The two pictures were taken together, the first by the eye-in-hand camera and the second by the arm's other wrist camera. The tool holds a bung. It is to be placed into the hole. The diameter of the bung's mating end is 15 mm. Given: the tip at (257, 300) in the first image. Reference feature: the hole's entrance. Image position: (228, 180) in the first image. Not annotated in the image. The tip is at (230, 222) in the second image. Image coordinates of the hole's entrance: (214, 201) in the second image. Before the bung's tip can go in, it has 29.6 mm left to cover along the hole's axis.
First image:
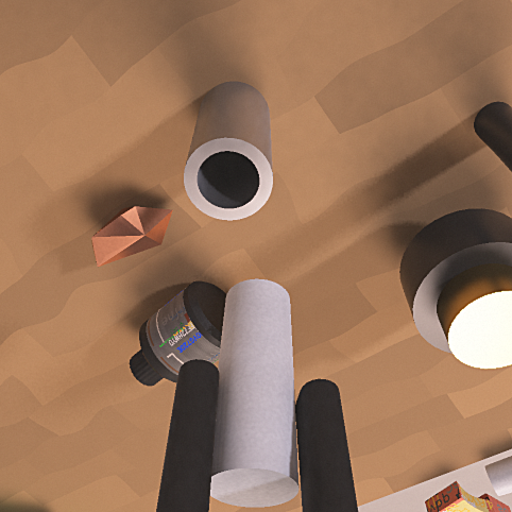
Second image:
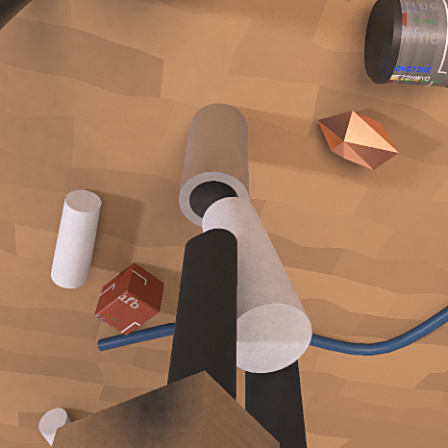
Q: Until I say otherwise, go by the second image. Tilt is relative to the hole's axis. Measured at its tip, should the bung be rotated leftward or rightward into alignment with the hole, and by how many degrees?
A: Rightward, 10.0°
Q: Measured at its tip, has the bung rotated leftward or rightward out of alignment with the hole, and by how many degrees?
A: Leftward, 10.0°
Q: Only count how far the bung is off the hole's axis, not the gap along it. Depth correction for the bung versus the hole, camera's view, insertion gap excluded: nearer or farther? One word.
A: farther
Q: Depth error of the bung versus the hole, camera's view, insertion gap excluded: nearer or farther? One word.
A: nearer
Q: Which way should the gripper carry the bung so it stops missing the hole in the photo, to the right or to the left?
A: It should carry it to the left.
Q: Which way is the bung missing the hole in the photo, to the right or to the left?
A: It's missing it to the right.
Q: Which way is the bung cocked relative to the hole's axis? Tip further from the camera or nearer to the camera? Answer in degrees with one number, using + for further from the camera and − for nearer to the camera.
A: 8.8
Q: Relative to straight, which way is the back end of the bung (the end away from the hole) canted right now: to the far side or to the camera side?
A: Camera side
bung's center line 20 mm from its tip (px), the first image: (255, 378)
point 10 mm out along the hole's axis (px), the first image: (226, 199)
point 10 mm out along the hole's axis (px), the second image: (212, 221)
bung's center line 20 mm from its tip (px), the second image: (245, 268)
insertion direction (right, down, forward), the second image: [0.00, -0.57, 0.82]
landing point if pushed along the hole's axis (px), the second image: (231, 159)
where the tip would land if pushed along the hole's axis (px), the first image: (258, 233)
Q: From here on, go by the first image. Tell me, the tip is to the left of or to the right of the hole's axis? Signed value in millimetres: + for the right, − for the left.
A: 8
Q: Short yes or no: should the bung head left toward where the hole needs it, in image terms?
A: Yes
